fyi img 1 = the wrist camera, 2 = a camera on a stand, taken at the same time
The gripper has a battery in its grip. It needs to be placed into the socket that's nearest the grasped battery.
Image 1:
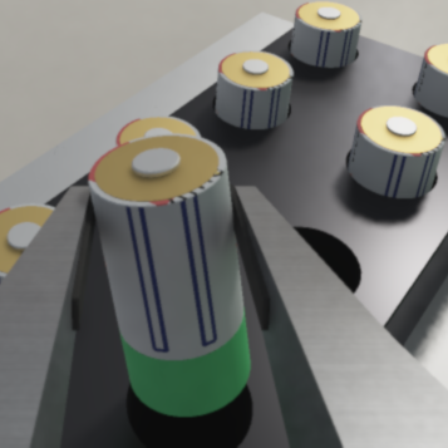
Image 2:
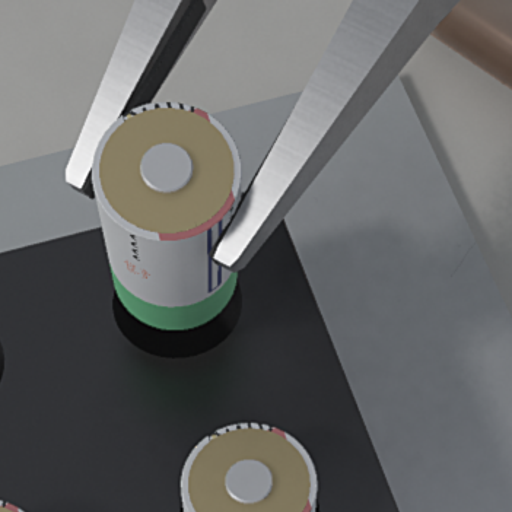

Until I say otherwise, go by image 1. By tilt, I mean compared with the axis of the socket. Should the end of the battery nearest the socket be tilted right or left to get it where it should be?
left
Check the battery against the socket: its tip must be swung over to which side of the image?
Left
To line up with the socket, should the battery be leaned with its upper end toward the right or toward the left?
Its upper end should be leaned toward the right.
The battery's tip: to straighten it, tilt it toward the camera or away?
Away, by 9°.
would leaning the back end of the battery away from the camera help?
no
